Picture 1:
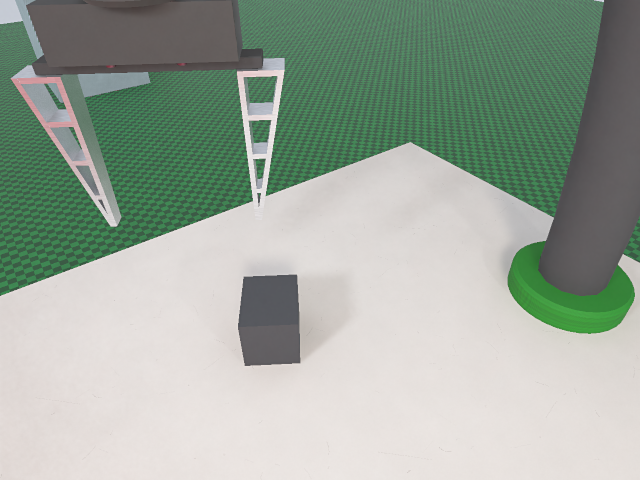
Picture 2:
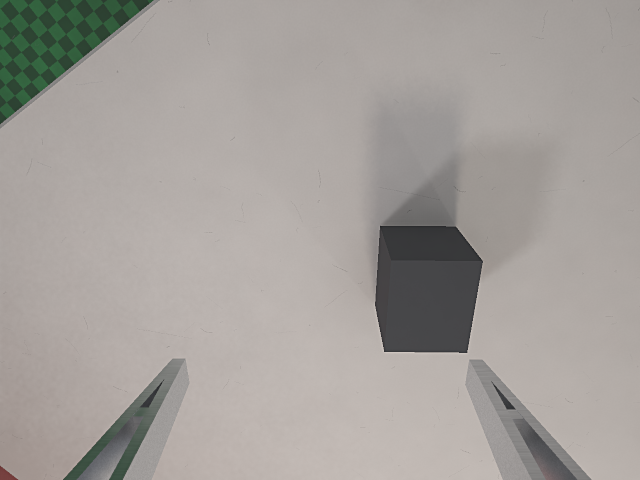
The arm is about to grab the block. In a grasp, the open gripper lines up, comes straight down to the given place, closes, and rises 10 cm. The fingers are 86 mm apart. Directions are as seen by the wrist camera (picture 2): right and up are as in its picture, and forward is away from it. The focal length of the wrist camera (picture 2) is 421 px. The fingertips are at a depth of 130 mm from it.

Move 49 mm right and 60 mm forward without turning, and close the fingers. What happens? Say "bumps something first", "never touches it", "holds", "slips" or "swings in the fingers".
never touches it

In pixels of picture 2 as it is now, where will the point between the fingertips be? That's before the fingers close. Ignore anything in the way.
[433, 329]

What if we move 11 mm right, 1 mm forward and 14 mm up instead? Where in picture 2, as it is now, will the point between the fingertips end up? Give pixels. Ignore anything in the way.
[360, 326]

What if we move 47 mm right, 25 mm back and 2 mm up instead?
[515, 395]
